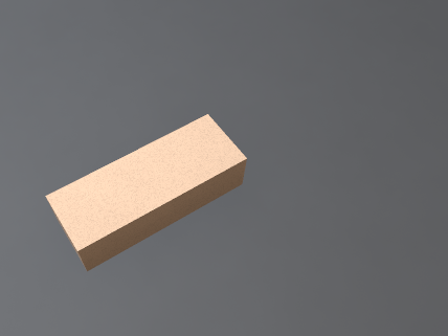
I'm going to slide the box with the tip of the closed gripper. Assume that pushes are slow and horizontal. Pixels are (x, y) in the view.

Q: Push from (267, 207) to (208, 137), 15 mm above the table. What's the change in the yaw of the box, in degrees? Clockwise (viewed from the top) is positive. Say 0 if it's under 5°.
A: -34
